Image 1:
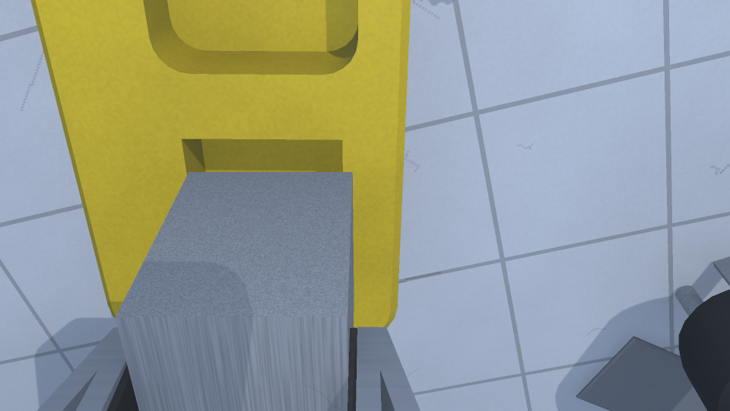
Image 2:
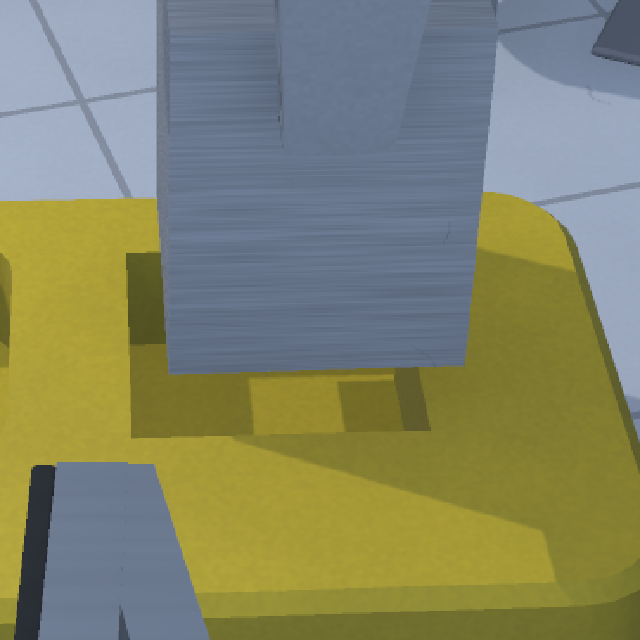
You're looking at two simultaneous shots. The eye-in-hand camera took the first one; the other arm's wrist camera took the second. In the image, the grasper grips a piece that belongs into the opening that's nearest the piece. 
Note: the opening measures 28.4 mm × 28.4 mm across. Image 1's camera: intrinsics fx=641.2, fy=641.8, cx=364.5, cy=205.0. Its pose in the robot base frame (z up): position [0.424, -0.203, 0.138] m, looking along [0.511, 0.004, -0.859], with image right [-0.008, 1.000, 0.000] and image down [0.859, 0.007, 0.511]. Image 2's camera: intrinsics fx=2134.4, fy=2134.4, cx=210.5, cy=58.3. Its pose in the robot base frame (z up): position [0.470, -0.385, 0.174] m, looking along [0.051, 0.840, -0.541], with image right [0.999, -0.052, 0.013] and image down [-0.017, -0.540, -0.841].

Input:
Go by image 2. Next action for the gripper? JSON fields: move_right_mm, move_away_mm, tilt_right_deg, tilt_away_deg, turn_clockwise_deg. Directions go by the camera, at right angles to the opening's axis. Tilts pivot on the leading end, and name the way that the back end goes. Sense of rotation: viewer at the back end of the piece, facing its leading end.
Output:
{"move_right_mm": -3.0, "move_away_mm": -2.5, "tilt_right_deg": 0, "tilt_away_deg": 0, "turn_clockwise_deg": 0}
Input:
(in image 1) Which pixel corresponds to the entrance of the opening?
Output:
(267, 208)
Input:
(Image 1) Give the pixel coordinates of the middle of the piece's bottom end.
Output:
(276, 240)
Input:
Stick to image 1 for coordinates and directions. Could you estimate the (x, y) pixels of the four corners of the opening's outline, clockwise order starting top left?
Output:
(181, 138), (342, 139), (343, 270), (201, 269)
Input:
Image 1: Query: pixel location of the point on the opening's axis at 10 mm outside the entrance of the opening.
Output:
(260, 237)
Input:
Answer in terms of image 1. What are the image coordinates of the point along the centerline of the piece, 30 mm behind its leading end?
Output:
(251, 358)
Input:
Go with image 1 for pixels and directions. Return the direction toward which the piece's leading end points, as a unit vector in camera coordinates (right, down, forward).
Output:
[0.00, -0.51, 0.86]
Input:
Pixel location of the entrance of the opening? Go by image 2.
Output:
(270, 336)
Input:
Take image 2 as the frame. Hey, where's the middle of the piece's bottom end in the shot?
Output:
(302, 276)
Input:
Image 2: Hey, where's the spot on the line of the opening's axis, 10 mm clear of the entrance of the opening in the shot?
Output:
(273, 257)
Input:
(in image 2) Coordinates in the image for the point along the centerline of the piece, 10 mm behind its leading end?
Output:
(306, 195)
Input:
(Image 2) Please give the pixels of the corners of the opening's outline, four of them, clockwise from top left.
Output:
(126, 252), (393, 246), (430, 430), (131, 438)
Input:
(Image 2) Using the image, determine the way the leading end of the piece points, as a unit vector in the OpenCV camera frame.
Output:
[-0.01, 0.84, 0.54]
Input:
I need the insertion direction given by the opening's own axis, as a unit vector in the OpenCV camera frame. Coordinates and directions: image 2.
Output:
[-0.01, 0.84, 0.54]
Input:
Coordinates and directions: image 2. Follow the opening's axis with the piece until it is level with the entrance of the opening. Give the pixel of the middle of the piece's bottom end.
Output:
(300, 322)
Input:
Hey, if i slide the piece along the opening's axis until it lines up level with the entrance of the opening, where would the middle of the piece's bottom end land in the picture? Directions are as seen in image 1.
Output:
(280, 223)
